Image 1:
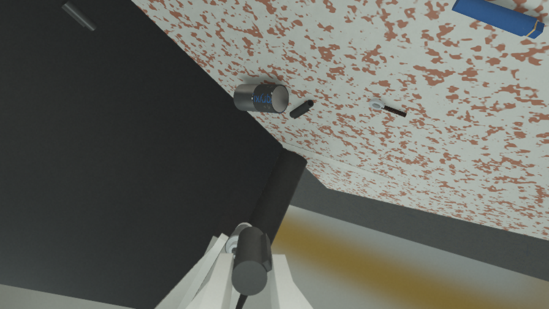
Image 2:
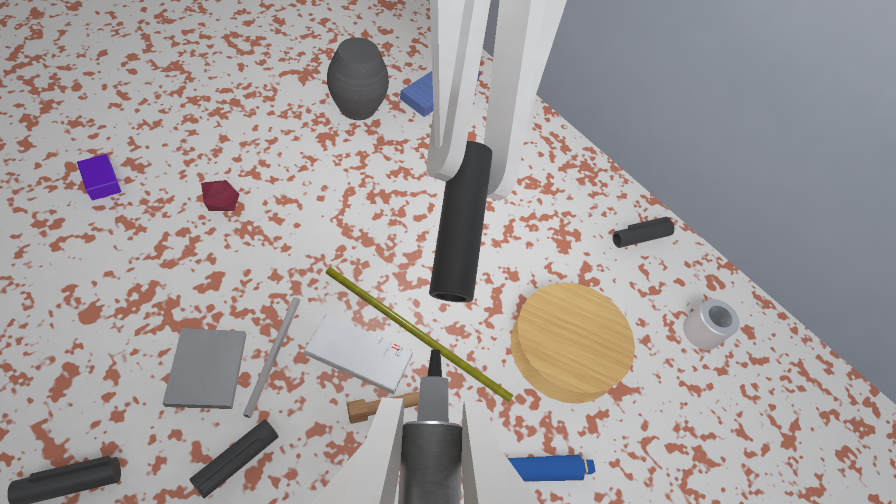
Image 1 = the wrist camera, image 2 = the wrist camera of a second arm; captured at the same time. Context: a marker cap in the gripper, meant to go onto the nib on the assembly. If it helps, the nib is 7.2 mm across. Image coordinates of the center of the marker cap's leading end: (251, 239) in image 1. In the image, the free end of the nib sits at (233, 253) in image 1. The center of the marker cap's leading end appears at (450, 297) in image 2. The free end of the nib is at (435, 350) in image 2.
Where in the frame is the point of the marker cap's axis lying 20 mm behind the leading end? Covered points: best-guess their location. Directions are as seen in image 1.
(250, 254)
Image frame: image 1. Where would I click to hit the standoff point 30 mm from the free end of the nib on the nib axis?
(227, 266)
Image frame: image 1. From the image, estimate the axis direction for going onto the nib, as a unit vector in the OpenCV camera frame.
[-0.01, 0.07, 1.00]
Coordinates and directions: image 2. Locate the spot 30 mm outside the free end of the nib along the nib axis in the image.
(440, 234)
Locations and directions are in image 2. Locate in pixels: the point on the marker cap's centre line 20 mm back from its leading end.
(460, 227)
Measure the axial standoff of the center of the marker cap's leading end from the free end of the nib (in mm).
17.5
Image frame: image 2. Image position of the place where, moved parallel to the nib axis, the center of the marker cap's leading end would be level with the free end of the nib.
(448, 362)
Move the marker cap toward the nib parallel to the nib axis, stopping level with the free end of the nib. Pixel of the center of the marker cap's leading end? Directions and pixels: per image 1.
(252, 234)
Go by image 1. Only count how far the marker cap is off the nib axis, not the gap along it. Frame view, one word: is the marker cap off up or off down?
up
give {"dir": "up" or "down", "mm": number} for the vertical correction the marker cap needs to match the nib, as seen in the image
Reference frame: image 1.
{"dir": "down", "mm": 9.5}
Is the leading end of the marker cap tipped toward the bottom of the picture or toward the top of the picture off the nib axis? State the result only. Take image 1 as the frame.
Up
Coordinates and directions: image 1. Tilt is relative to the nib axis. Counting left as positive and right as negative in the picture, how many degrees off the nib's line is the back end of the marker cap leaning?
-2°
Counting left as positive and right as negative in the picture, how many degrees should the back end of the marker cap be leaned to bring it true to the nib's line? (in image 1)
2°
